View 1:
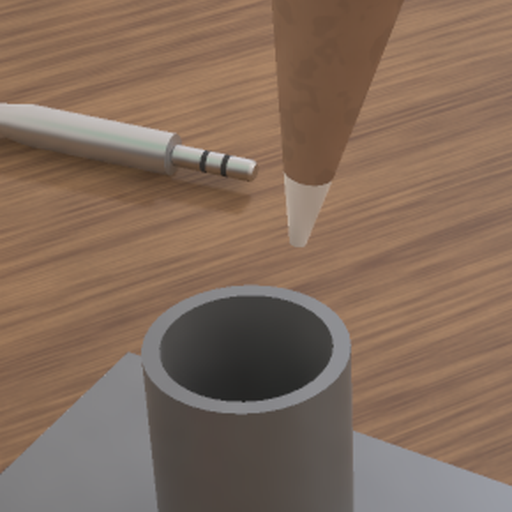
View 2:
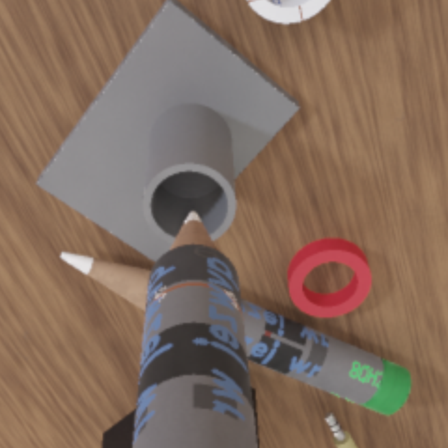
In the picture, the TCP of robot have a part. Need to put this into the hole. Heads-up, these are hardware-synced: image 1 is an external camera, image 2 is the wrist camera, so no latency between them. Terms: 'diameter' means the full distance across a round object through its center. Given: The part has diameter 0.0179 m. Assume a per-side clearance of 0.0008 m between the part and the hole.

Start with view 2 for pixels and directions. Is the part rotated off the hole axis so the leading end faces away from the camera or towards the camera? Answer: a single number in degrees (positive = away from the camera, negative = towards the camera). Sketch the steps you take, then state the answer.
If it were straight, the part would be seen about 31° from end-on
It's seen about 22° from end-on
Its rear end leans 31 - 22 = 9° towards the camera, so its leading end points away from the camera
So: 9
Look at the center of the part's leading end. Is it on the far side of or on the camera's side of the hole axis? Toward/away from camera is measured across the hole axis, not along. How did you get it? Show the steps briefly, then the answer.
View 2: leading end at (193, 215), hole at (189, 206)
View 1: leading end at (297, 242), hole at (246, 346)
Let g be the gap along the axis, d the offset away from view 2's camera, and s the offset to the right in view 2
s ≈ 1.0 mm
In view 2 it looks 2.0 mm out along the axis: 0.5 g + 0.86 d = 2.0
In view 1 it looks 10.9 mm out along the axis: 0.79 g - 0.04 d - 0.62 s = 10.9
Solving: g = 14.3 mm, d = -6.0 mm
So: camera's side
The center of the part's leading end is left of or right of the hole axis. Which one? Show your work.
Leading end at (193, 215), hole at (189, 206)
Gap along the axis ≈ 14.4 mm
Pushed straight in, it lands at (193, 184)
Its miss has a component of 3.9 px right
Scale that way ≈ 4.05 px/mm
Offset = 3.9 / 4.05 = 1.0 mm
So: right
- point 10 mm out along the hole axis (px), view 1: (242, 275)
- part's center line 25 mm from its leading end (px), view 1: (329, 39)
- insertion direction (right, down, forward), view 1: [-0.05, 0.77, 0.64]
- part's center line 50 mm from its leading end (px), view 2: (194, 320)
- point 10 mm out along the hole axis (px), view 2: (188, 228)
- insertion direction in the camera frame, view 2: [0.01, -0.69, 0.72]
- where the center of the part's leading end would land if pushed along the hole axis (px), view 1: (301, 346)
